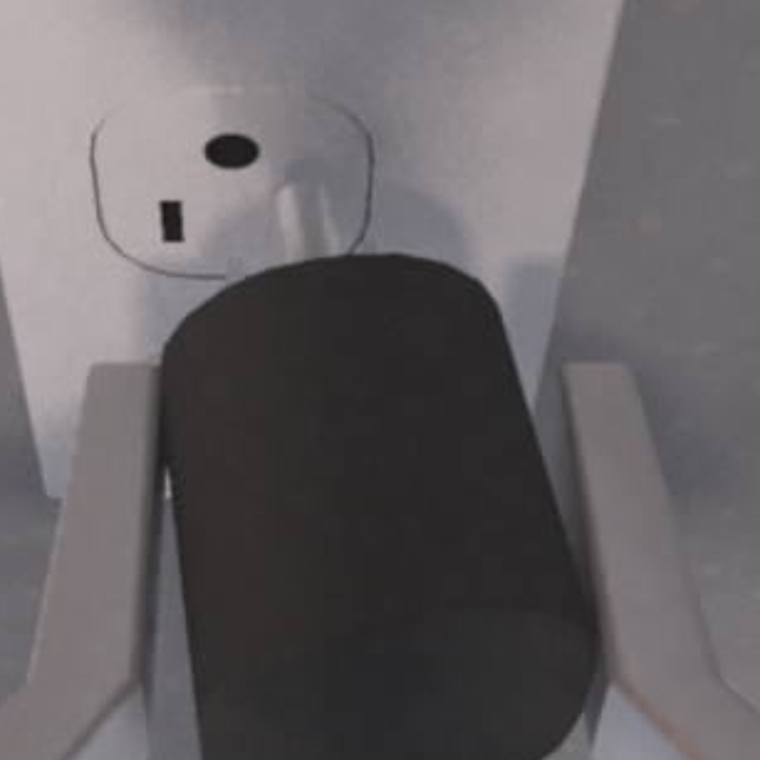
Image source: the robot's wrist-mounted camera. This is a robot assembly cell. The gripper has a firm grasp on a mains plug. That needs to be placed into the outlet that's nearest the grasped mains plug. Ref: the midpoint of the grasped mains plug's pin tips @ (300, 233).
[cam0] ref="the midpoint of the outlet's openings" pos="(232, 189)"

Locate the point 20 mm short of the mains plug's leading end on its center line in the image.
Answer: (337, 418)
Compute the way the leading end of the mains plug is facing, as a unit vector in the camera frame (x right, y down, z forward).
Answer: [-0.15, -0.72, 0.67]
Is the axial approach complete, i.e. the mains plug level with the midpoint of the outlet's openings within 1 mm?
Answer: no
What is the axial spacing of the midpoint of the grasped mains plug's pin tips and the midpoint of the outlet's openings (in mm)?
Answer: 10.2
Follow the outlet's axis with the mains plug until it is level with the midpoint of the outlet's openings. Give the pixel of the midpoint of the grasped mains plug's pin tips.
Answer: (299, 150)
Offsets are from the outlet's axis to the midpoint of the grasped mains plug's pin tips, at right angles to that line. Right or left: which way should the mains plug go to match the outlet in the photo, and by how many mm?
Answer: Left, 6.6 mm
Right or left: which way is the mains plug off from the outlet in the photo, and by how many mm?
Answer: Right, 6.6 mm
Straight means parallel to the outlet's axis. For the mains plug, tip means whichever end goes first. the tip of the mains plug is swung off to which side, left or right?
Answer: left
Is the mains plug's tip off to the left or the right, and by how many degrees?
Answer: The left, 8°
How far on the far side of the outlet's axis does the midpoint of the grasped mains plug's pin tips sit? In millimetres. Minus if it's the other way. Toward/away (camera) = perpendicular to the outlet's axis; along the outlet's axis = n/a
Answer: -6.1
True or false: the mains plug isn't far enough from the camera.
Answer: True
